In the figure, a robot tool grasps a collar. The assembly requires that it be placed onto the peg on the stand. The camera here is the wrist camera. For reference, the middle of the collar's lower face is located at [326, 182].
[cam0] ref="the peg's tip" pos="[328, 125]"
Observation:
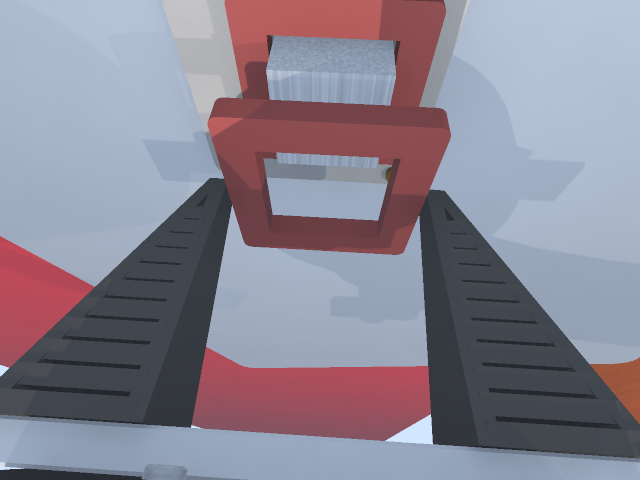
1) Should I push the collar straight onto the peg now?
No. Shift the collar 8.8 mm closer to the camera. Then slide it straight on.
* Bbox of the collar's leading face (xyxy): [211, 95, 450, 237]
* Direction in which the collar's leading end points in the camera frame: [0.06, -0.84, 0.54]
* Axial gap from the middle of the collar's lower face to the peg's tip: 9.4 mm
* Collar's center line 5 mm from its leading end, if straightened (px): [325, 198]
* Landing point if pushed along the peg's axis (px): [328, 153]
